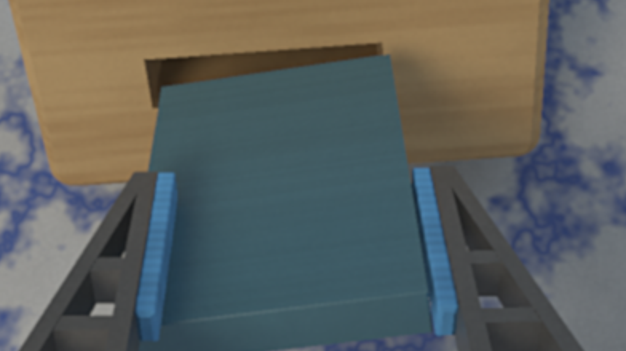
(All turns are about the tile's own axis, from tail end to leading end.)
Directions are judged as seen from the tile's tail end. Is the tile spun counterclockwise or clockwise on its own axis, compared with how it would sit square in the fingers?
counterclockwise
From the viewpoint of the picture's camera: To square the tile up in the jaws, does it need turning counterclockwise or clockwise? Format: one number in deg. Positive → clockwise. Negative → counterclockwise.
9
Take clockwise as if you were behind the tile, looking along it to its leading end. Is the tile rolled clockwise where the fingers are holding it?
no
